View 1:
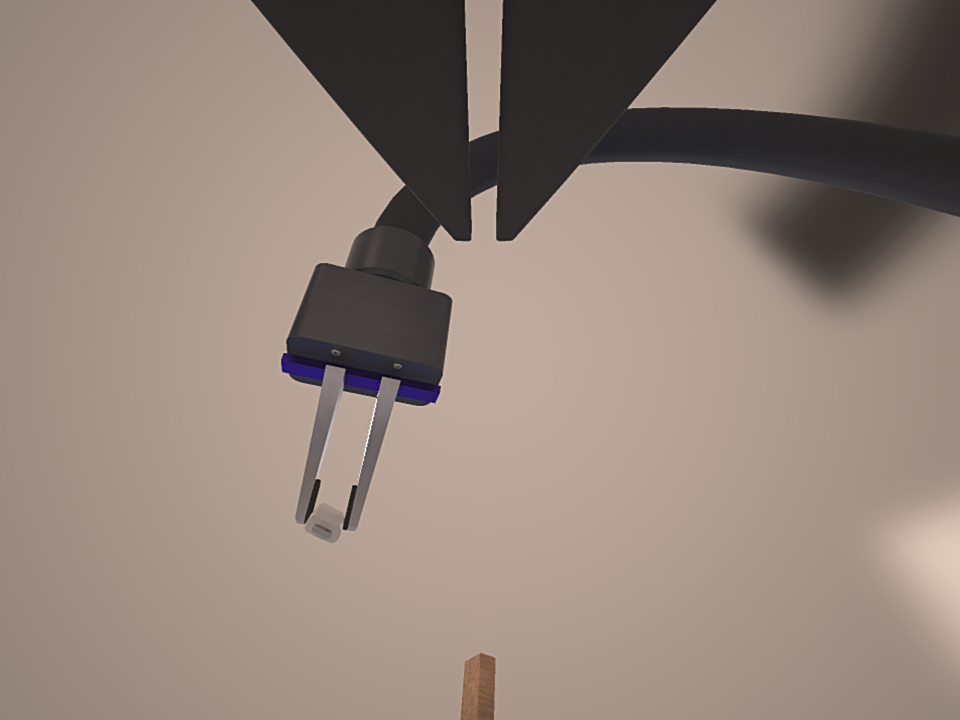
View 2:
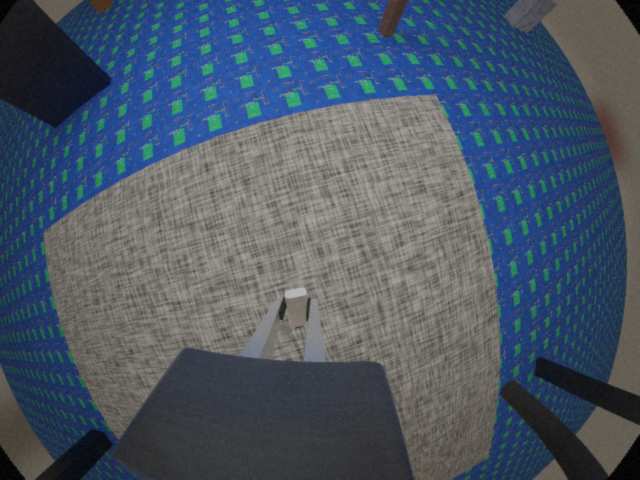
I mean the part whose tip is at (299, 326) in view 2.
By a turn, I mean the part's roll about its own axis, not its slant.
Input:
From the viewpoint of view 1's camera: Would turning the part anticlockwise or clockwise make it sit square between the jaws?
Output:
anticlockwise
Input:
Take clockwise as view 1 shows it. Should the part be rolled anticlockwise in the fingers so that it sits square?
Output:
yes
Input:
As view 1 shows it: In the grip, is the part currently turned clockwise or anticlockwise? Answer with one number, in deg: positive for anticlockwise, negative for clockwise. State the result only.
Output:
-17
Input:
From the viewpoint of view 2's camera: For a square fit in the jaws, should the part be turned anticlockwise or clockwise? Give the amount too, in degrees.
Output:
clockwise, 17°
